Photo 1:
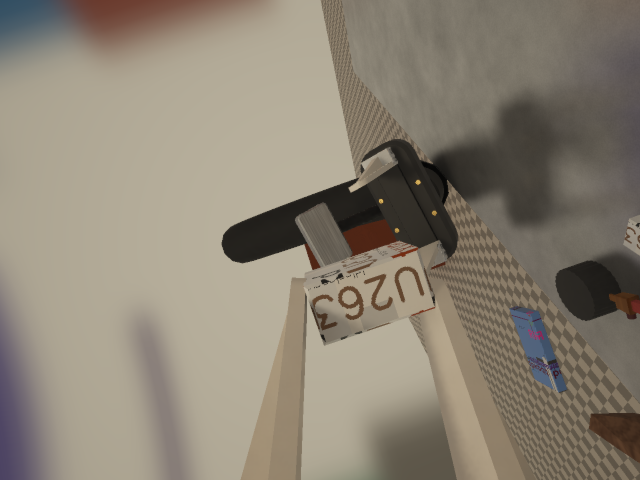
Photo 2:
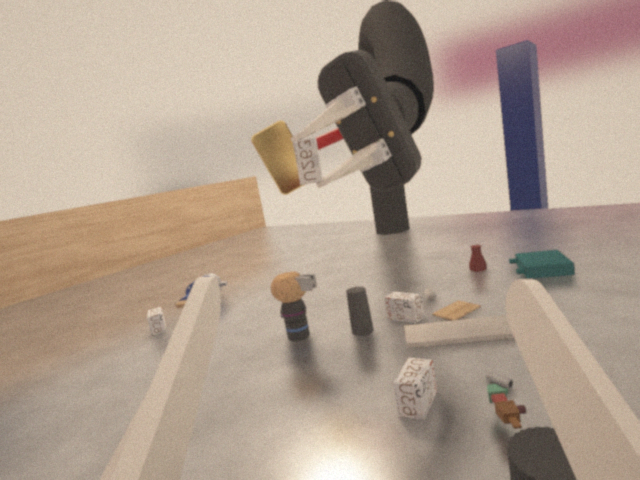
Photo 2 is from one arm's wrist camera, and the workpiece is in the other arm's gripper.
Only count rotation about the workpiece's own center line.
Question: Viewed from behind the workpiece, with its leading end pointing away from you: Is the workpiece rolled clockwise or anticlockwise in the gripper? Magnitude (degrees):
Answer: 19 degrees anticlockwise
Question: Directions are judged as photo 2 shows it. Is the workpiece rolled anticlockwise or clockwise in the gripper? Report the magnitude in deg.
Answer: 19 degrees clockwise
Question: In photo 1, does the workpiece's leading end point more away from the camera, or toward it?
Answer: Away
